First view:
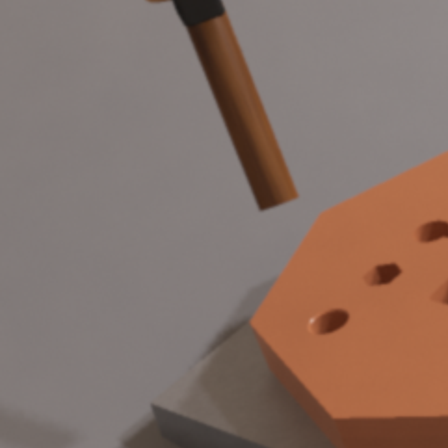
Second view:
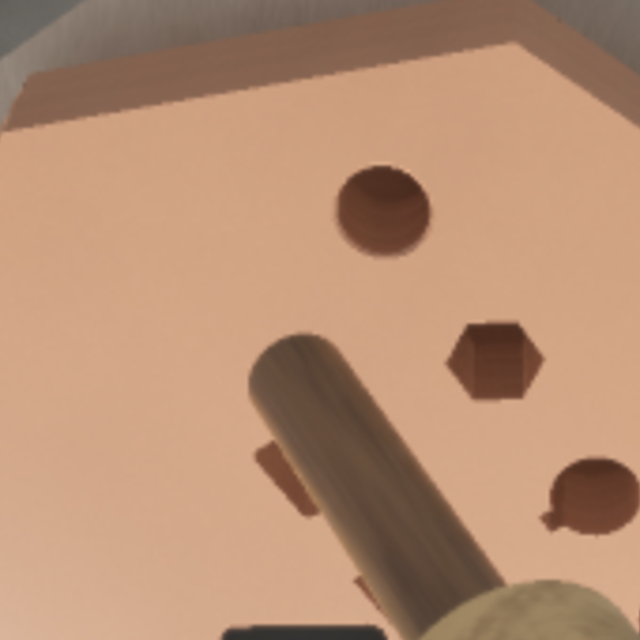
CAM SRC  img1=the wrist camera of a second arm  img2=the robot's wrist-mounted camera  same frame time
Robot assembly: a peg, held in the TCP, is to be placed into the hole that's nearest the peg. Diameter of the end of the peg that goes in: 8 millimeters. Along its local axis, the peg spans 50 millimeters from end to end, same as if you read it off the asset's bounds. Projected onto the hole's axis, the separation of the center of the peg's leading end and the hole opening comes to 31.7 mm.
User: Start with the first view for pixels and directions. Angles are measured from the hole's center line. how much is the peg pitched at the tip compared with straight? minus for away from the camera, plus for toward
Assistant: +22.7°

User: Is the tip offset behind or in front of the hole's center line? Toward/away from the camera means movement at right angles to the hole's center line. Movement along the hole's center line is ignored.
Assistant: In front

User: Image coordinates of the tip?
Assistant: (279, 204)

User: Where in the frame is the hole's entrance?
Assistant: (328, 321)

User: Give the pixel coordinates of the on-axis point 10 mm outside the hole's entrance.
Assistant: (313, 282)

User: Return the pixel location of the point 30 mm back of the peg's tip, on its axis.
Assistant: (219, 51)

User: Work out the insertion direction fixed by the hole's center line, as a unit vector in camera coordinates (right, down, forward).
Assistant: [0.22, 0.79, 0.57]

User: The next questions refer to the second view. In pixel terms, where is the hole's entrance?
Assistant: (383, 211)

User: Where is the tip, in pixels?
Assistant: (297, 380)

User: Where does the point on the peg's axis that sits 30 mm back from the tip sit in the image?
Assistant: (439, 589)

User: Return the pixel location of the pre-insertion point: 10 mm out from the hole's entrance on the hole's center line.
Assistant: (378, 263)

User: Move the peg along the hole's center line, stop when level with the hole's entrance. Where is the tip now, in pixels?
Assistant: (324, 201)

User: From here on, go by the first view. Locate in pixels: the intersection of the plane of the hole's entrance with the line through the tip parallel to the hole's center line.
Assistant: (330, 334)
